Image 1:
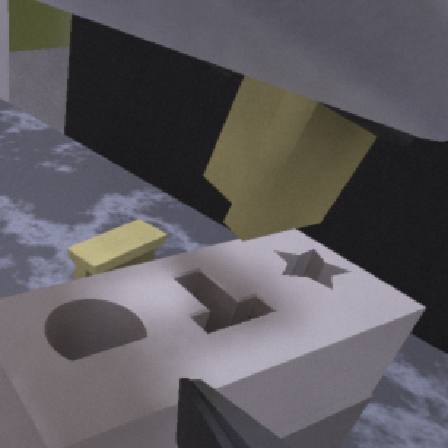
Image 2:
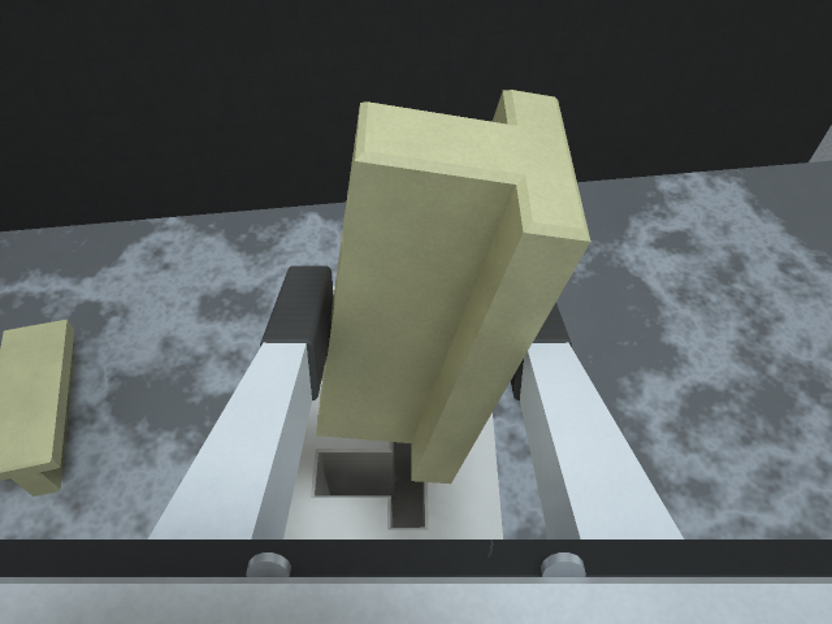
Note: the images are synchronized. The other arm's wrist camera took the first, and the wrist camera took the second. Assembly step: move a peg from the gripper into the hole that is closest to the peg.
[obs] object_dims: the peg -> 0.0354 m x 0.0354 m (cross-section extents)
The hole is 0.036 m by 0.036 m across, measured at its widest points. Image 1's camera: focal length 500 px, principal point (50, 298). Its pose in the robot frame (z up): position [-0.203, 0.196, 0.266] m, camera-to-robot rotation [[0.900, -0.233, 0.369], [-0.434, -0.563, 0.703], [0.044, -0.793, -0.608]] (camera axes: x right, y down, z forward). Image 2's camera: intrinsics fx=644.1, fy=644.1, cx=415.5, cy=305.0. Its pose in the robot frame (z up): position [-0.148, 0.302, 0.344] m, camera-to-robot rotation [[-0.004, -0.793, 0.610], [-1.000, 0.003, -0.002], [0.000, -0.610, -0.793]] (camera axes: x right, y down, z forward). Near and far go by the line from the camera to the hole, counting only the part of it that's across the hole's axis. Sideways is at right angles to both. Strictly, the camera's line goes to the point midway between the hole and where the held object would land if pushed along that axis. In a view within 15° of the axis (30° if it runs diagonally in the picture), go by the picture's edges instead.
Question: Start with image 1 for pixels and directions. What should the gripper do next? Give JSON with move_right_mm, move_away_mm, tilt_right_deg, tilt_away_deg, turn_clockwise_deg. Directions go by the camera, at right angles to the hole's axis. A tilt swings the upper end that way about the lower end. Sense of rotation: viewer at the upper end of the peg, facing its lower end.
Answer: {"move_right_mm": -2.0, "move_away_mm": 7.8, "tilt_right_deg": -8, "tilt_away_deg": 6, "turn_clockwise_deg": 0}
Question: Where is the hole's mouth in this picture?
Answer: (213, 295)
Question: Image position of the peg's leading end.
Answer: (247, 203)
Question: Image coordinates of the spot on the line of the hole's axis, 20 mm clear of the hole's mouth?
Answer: (225, 255)
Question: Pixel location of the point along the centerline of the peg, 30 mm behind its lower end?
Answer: (287, 125)
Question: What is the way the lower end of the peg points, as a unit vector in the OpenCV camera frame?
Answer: [-0.13, 0.68, 0.72]
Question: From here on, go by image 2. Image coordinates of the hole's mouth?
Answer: (370, 472)
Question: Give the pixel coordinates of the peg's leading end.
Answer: (384, 418)
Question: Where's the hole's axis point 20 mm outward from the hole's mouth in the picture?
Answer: (366, 446)
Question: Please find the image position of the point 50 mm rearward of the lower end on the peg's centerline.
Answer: (418, 306)
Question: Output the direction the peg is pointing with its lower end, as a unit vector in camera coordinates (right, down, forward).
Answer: [-0.18, 0.61, 0.77]
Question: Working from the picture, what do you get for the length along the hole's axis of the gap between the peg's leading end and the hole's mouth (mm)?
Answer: 47.1 mm
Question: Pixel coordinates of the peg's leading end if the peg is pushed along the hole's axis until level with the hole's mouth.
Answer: (389, 485)
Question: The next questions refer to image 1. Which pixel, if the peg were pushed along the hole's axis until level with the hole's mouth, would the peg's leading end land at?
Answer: (215, 306)
